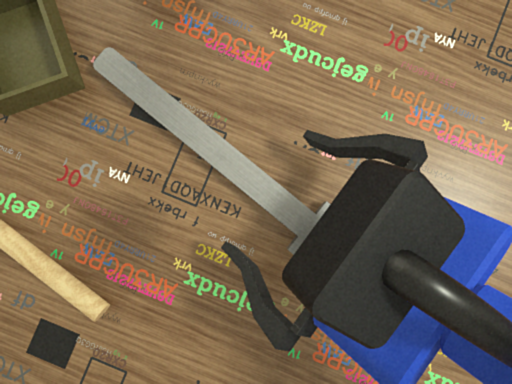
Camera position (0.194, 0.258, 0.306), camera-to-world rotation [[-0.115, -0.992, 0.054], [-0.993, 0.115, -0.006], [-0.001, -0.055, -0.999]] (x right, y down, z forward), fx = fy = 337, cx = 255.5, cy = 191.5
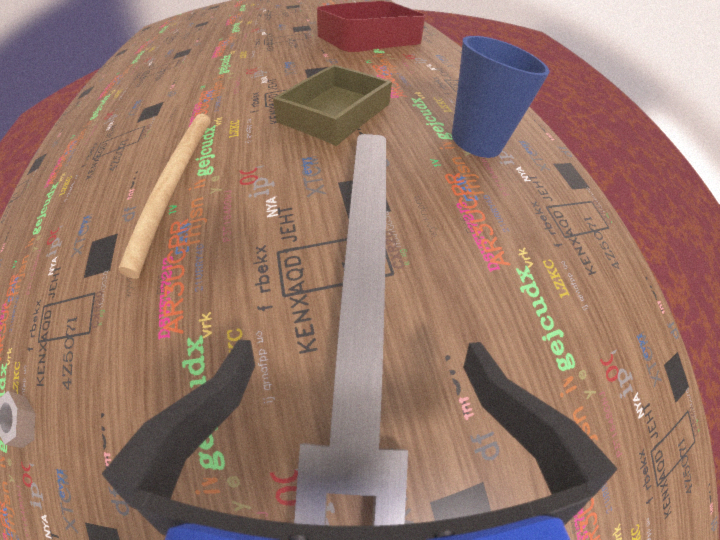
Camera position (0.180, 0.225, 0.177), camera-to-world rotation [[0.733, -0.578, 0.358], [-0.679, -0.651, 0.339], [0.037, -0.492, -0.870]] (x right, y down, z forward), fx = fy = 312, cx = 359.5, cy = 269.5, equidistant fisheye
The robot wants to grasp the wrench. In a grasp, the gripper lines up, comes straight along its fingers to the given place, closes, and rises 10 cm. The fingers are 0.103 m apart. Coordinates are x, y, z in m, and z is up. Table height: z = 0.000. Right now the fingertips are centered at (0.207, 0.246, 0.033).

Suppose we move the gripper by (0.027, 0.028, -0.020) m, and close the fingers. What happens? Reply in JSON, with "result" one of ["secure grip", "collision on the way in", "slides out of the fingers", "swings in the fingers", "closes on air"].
{"result": "secure grip"}

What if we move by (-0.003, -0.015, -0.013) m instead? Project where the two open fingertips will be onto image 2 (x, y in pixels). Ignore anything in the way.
(273, 385) and (474, 384)

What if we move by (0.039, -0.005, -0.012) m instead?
(323, 321) and (504, 319)

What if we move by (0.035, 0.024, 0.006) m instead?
(279, 272) and (476, 276)

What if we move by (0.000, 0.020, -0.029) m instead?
(248, 340) and (424, 344)

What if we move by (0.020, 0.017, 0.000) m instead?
(265, 304) and (465, 307)
